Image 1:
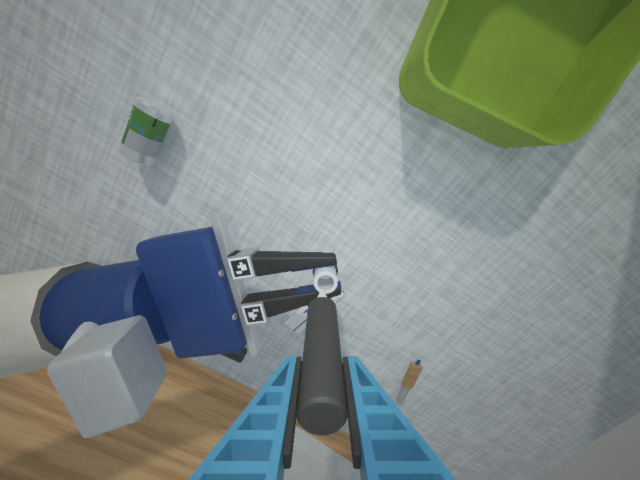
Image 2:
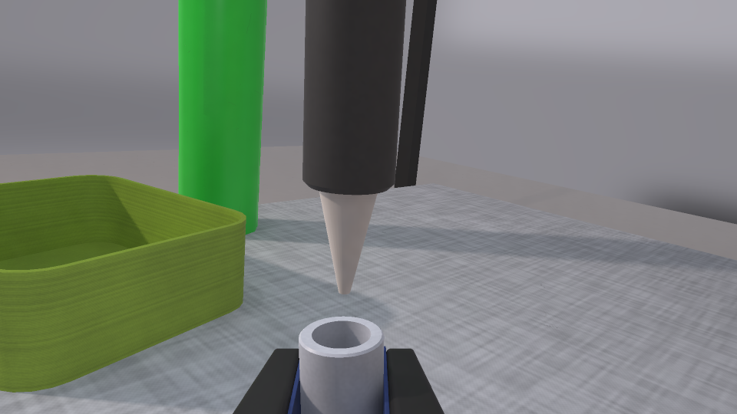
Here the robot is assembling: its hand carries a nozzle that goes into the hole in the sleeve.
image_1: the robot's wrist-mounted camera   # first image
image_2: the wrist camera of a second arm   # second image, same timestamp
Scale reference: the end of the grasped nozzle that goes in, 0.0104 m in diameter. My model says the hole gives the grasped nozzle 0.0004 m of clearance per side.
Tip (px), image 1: (322, 291)
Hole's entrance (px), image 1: (325, 282)
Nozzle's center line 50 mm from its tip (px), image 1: (322, 349)
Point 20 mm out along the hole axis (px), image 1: (326, 297)
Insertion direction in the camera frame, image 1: [0.00, -0.24, 0.97]
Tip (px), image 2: (344, 292)
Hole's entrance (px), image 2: (341, 333)
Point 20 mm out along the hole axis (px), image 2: (340, 231)
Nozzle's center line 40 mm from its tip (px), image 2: (353, 61)
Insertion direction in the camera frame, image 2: [0.00, 0.97, 0.23]
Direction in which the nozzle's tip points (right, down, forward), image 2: [-0.05, 0.97, 0.24]
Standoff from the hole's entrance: 9 mm
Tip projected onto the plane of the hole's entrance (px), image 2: (344, 340)
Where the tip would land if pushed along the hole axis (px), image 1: (322, 284)

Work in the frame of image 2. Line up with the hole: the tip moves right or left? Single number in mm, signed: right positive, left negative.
-1

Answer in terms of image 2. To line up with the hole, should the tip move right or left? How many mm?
Left, 1 mm

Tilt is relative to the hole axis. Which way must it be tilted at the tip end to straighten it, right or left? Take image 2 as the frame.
right

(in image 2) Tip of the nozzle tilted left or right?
Left

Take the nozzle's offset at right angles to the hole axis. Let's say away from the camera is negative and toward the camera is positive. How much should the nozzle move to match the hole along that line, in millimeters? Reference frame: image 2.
-3 mm

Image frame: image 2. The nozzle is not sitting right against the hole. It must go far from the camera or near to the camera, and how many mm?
Far from the camera, by 3 mm.

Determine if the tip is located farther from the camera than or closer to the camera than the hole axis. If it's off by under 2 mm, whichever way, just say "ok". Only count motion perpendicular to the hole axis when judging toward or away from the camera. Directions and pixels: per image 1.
ok

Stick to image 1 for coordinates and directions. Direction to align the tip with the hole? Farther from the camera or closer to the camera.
Closer
